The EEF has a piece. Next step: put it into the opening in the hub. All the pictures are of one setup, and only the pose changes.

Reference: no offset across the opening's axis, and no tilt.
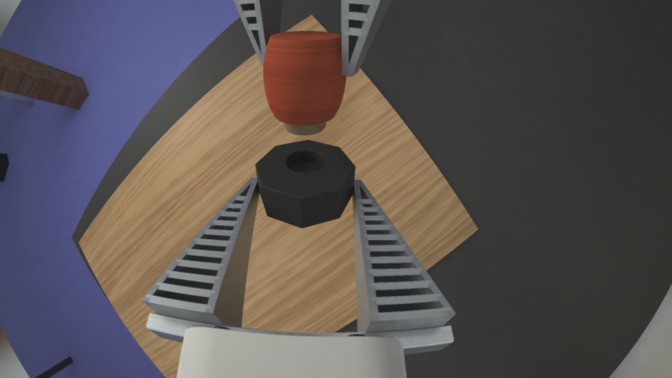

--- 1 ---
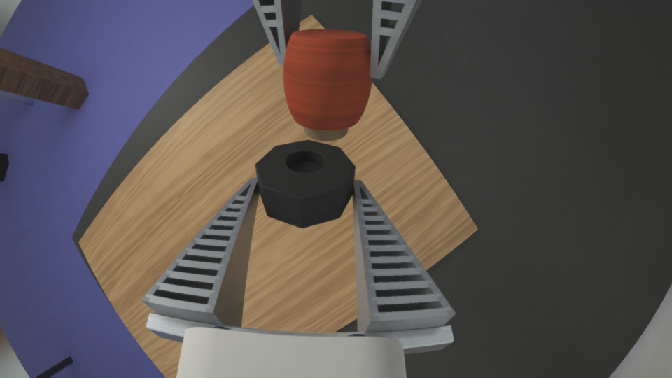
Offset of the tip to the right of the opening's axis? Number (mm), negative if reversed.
+8.0

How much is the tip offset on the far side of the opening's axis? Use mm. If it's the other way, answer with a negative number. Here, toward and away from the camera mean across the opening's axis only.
-7.0

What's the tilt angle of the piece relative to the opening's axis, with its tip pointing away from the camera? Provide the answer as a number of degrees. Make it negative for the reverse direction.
0.0

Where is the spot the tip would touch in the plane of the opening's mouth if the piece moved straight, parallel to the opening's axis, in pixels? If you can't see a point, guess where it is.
(324, 170)

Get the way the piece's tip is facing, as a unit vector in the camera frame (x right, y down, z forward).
[-0.05, 0.77, 0.63]

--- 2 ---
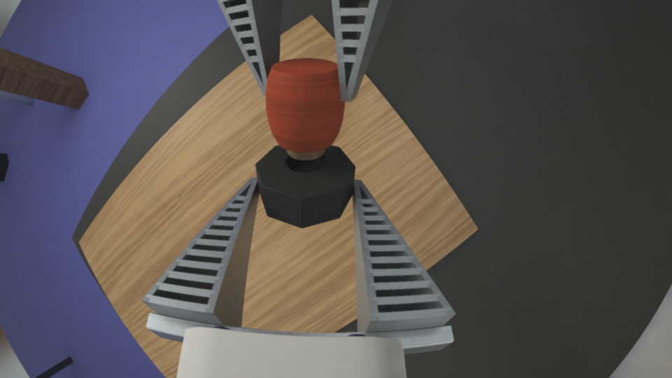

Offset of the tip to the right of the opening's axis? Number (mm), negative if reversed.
+0.2

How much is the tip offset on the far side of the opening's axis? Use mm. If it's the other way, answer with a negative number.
+0.1

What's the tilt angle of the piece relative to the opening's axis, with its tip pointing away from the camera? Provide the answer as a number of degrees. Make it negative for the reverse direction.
0.0

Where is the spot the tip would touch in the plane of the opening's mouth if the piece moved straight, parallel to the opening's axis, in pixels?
(306, 160)

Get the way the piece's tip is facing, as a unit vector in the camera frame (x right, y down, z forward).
[-0.05, 0.77, 0.63]

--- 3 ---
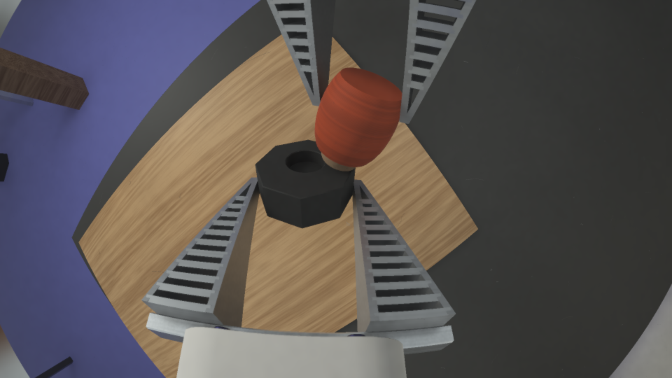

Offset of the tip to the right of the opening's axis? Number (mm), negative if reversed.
+14.2

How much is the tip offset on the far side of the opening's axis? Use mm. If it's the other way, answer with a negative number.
-1.4

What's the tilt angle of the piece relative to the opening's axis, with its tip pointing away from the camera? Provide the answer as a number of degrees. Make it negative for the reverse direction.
+5.9

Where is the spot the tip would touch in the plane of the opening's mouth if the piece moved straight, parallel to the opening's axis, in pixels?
(339, 162)

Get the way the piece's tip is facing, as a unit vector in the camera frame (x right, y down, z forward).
[-0.32, 0.67, 0.67]

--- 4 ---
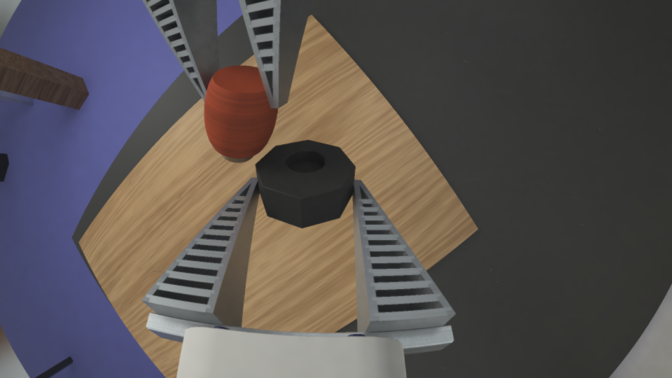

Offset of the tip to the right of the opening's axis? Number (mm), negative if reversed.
-29.3

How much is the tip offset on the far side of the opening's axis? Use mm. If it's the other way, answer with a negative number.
+10.8

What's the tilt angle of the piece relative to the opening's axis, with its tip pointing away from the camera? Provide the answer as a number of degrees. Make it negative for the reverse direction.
+9.5

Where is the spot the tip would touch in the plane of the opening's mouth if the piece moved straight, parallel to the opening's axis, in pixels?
(238, 155)

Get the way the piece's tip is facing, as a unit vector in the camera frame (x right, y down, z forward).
[-0.29, 0.67, 0.69]

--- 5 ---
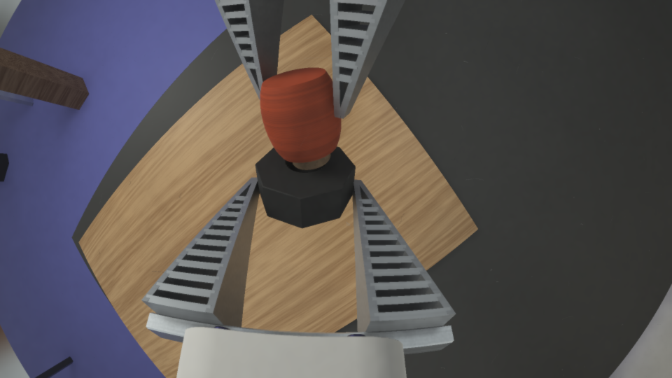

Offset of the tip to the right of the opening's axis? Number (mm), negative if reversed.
+2.6

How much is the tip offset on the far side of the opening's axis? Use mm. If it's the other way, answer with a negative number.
-1.5

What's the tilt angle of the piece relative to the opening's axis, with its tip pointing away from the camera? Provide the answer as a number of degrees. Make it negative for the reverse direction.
-2.3

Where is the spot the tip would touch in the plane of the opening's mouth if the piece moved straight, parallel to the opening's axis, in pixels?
(311, 162)

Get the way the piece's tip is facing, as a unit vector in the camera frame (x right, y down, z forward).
[0.13, 0.78, 0.61]

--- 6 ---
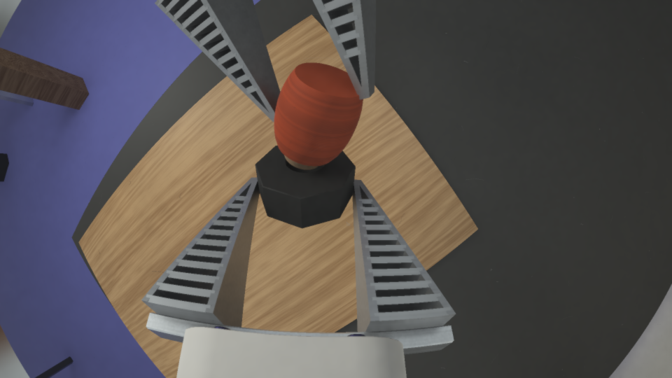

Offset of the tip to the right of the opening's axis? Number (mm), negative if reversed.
-1.2

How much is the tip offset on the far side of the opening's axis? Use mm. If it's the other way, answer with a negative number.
-3.5

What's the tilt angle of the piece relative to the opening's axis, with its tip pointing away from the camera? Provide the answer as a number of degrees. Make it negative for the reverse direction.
+9.1

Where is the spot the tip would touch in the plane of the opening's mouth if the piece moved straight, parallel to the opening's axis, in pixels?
(303, 165)

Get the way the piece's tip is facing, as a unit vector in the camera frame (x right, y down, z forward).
[-0.33, 0.65, 0.69]

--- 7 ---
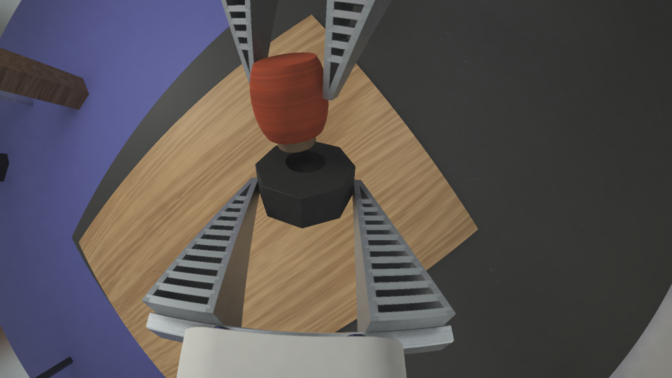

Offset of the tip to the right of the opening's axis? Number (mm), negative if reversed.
-3.5

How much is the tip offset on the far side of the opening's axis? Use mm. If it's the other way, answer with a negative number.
+3.2

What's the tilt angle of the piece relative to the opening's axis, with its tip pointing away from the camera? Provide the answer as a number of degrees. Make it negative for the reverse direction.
-1.4

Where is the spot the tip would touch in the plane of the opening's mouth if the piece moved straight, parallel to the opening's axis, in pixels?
(297, 156)

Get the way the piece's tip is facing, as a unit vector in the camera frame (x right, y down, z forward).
[0.06, 0.78, 0.63]
